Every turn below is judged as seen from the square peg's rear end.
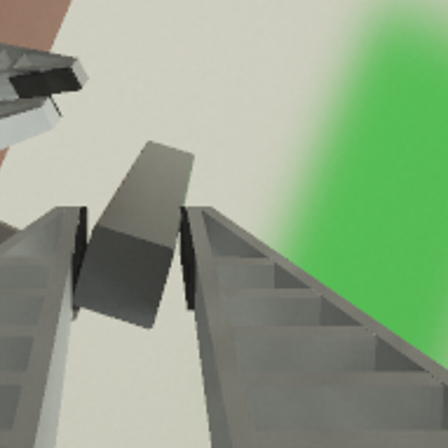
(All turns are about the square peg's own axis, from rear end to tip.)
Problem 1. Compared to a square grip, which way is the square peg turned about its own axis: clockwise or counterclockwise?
clockwise
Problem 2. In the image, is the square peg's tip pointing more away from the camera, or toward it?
away
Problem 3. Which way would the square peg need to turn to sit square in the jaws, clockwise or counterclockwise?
counterclockwise
